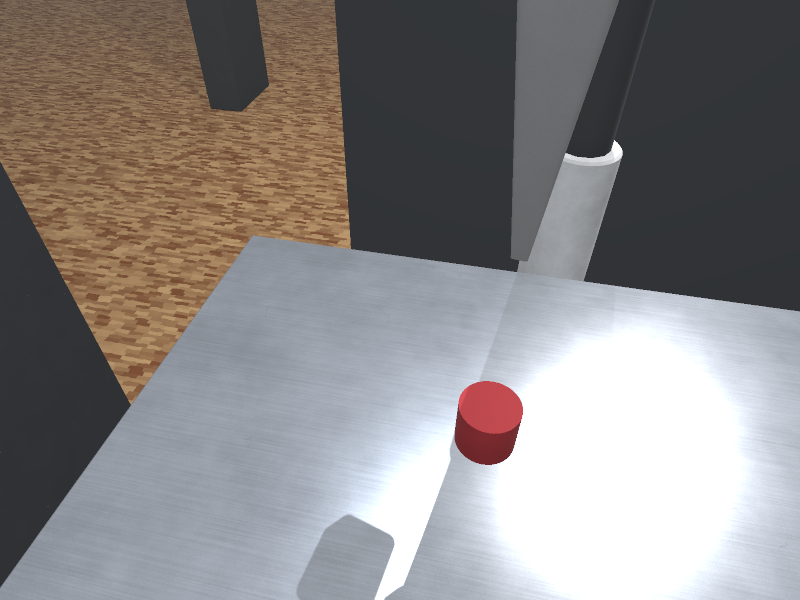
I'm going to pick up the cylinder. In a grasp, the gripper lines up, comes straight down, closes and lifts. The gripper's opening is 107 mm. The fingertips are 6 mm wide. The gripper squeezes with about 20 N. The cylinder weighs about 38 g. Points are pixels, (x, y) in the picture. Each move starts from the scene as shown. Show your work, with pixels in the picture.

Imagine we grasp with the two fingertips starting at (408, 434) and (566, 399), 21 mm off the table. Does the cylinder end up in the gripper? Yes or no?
Way in: clear.
The fingers overlap it by 13 mm from their tips.
Width at the pads: 39 mm
Once gripped, the pads press on it head-on.
Weight: about 38 g
Center of mass: (487, 422), 2 mm horizontally from the middle of where it's gripped
The pads can hold that.
Answer: Yes

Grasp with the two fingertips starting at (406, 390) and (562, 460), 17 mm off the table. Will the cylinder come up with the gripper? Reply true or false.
Way in: clear.
The fingers overlap it by 18 mm from their tips.
Width at the pads: 39 mm
Once gripped, the pads press on it head-on.
Weight: about 38 g
Center of mass: (487, 422), 3 mm horizontally from the middle of where it's gripped
The pads can hold that.
Answer: true

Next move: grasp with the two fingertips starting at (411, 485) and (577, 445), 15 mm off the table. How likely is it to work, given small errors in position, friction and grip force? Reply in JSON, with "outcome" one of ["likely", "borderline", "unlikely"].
Way in: clear.
Between the pads: nothing. They close 6 mm to the side of it.
Answer: {"outcome": "unlikely"}

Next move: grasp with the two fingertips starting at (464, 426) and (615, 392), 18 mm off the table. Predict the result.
Way in: a finger hits the cylinder at (466, 414).
Answer: A finger hits the cylinder on the way in.

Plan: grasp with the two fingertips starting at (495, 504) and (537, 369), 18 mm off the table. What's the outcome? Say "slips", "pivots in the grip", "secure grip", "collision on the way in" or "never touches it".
Way in: clear.
The fingers overlap it by 16 mm from their tips.
They meet a corner or a slope.
That's too steep for friction to hold.
Answer: slips
